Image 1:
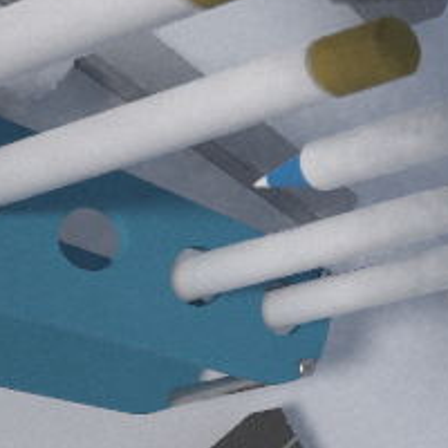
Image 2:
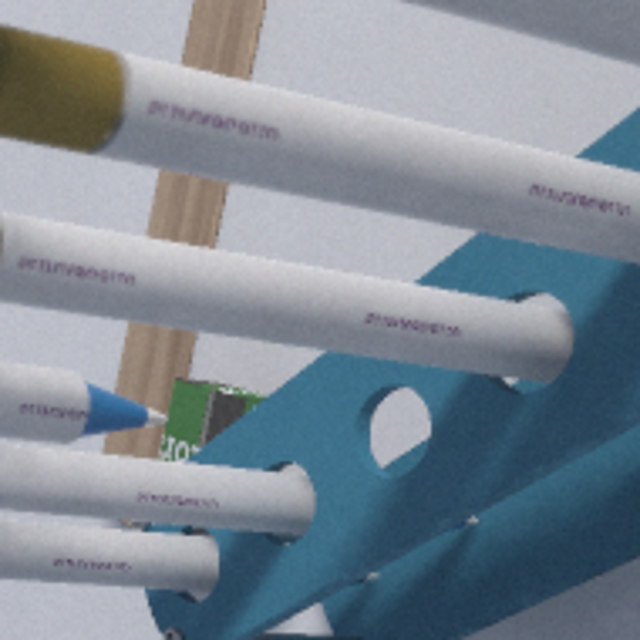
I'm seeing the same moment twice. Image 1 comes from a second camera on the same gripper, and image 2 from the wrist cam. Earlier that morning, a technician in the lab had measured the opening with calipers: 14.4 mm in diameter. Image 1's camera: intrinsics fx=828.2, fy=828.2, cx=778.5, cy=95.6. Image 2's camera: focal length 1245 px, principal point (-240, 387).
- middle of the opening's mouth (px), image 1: (94, 237)
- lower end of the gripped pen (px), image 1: (256, 184)
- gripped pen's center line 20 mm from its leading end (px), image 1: (335, 161)
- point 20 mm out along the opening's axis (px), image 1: (165, 216)
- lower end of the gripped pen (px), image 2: (165, 419)
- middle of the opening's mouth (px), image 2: (391, 431)
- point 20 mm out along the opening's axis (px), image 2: (289, 418)
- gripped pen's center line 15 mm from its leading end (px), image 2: (76, 408)
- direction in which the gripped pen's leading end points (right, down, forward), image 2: [0.94, 0.11, 0.33]
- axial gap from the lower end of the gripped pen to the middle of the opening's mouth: 42.3 mm
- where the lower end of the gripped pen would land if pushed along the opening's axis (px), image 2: (391, 446)
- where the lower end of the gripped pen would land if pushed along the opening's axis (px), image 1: (103, 230)
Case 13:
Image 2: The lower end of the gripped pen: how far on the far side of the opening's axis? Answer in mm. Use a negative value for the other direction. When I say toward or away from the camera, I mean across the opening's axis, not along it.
-0.4
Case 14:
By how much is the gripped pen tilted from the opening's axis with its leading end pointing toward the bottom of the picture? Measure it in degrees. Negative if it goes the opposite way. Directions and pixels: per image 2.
0
